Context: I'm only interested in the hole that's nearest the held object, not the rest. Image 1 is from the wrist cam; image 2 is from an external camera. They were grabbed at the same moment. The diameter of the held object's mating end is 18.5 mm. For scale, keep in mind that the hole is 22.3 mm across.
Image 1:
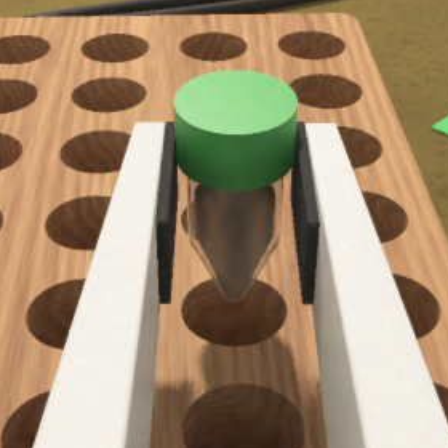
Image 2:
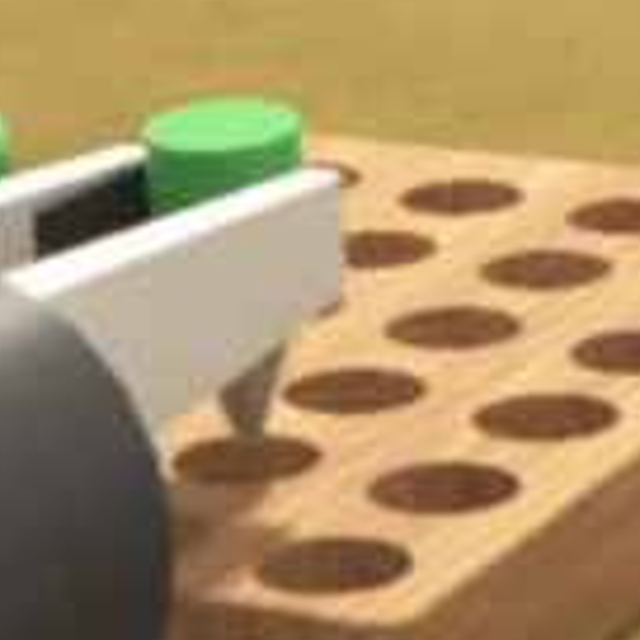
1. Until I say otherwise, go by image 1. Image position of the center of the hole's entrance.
(234, 309)

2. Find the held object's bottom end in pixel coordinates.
(233, 294)

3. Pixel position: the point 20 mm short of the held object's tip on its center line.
(234, 219)

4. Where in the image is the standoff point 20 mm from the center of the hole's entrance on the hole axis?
(235, 232)

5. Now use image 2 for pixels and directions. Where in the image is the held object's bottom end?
(249, 436)

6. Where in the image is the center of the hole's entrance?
(246, 459)

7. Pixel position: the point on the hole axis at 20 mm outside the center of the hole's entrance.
(239, 327)

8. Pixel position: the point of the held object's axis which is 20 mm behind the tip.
(237, 307)

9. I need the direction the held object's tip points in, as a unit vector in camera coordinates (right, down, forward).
[0.08, 0.93, 0.35]

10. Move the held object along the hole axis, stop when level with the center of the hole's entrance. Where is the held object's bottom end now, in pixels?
(250, 456)

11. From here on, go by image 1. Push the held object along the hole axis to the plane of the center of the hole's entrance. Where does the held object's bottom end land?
(233, 305)

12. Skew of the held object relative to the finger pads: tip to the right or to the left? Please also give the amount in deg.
0°

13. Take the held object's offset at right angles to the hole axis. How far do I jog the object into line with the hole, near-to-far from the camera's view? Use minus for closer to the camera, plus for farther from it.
-1.2 mm

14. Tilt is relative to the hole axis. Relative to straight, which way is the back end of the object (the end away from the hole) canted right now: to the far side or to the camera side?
Camera side

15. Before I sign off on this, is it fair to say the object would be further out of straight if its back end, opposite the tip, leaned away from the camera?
No

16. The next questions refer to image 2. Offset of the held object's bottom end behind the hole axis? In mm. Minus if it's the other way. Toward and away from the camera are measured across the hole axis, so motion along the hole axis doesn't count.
1.0
